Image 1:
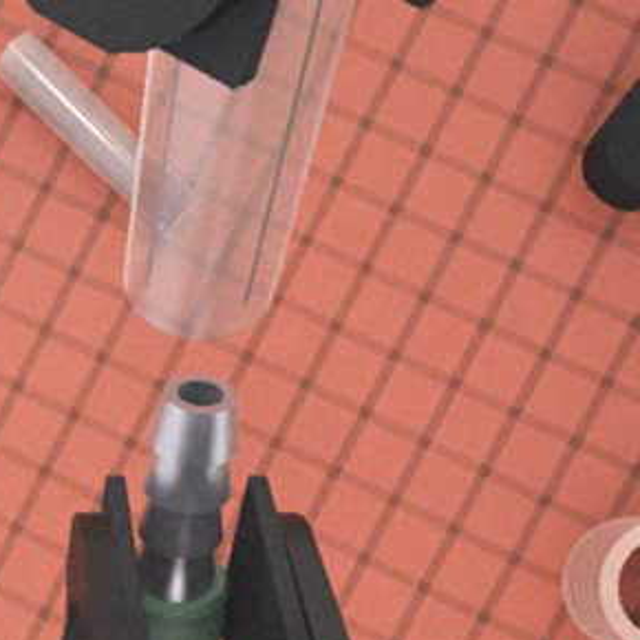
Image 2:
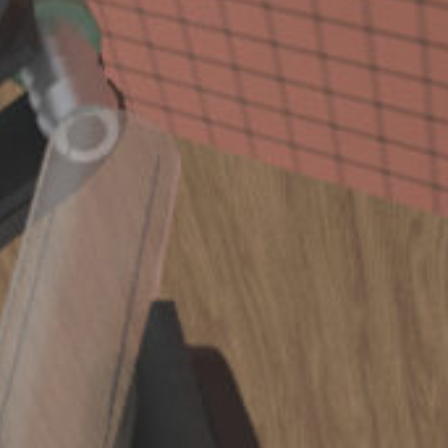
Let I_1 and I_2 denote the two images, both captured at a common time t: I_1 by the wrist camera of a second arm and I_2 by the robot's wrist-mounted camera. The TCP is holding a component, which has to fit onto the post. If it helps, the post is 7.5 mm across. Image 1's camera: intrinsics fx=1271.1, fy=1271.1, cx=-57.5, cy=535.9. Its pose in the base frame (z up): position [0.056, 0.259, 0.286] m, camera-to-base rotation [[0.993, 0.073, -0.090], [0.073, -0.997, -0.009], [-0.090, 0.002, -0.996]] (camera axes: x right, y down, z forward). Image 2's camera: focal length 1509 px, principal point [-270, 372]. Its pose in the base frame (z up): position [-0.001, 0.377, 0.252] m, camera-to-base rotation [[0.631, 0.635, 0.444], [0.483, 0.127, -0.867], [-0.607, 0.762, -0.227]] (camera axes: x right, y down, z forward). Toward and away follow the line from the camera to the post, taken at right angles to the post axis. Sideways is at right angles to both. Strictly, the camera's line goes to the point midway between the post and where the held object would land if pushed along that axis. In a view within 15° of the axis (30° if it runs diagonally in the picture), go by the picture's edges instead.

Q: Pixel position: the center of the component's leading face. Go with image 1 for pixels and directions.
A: [198, 283]

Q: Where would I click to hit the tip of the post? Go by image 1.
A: [200, 393]

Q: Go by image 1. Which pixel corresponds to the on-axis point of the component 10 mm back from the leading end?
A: [216, 187]

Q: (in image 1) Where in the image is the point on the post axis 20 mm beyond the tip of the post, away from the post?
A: [237, 148]

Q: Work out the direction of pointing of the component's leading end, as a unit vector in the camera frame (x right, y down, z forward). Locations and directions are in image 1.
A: [0.05, 0.48, 0.87]

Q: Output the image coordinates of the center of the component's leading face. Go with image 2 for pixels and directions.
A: [113, 159]

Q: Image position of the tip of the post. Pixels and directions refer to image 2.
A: [86, 133]

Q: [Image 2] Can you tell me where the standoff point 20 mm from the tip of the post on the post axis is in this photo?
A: [132, 244]

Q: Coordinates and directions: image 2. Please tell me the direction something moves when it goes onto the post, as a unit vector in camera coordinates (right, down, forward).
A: [0.01, -0.58, 0.82]

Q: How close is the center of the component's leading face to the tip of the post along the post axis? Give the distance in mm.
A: 8.8 mm

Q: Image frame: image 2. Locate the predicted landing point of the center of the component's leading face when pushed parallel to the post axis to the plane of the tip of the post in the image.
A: [93, 114]

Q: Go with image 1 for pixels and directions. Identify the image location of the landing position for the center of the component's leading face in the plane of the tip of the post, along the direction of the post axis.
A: [184, 382]

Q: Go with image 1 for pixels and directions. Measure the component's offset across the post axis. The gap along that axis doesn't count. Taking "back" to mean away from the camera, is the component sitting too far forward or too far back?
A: too far back

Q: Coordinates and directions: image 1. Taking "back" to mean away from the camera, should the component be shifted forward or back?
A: forward

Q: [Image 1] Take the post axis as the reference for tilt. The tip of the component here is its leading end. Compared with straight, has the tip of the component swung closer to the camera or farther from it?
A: farther

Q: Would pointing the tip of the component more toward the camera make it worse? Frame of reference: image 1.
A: No

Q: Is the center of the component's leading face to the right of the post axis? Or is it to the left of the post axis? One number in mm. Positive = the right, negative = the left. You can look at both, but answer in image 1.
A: -1.4

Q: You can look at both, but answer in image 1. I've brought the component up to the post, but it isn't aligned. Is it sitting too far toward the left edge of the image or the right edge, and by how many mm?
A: The left edge, 1.4 mm

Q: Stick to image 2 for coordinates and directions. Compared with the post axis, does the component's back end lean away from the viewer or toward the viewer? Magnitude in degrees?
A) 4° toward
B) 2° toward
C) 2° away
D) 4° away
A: D

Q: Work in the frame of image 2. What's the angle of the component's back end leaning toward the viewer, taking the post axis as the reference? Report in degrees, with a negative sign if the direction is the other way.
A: -4
